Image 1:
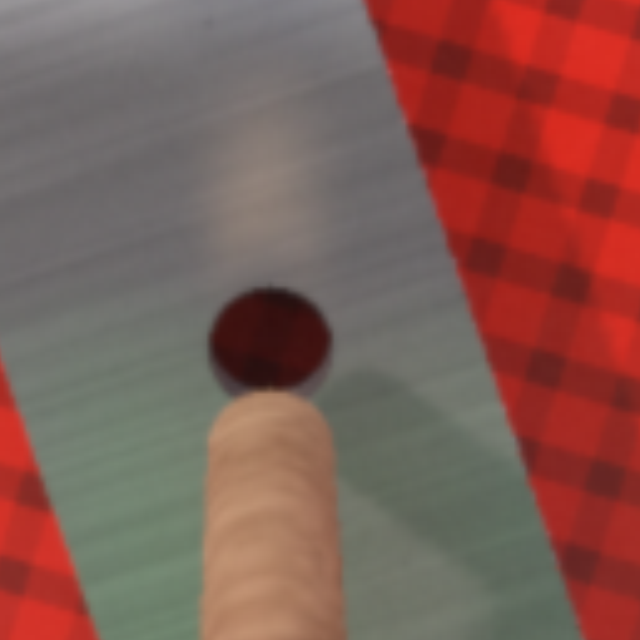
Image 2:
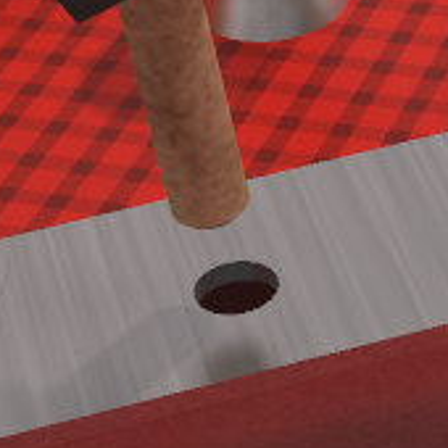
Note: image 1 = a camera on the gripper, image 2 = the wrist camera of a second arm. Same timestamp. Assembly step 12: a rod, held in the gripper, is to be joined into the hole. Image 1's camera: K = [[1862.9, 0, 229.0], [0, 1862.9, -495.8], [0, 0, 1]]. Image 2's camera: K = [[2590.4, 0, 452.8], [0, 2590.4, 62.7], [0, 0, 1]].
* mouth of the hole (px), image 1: (270, 348)
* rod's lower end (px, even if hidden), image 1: (270, 440)
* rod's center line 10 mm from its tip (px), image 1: (272, 531)
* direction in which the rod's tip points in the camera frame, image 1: [0.01, -0.10, 0.99]
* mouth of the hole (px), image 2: (236, 287)
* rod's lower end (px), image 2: (212, 211)
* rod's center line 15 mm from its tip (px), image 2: (185, 101)
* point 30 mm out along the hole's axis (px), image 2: (200, 69)
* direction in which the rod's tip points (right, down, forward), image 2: [0.15, 0.83, 0.54]
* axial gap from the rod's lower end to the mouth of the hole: 10.9 mm
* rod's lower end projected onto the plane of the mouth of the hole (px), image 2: (225, 287)
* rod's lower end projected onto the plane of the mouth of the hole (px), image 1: (269, 365)
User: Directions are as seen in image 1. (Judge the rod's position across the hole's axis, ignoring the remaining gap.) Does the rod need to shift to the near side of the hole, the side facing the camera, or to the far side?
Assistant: near
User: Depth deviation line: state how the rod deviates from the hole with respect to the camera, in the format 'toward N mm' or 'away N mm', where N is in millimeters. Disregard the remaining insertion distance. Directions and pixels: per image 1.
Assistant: away 1.3 mm
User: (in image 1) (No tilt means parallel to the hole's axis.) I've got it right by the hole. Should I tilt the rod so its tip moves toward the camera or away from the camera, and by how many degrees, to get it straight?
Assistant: Tip away from the camera, 3.8°
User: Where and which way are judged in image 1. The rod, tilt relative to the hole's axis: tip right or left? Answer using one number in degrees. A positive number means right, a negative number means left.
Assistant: 0.0
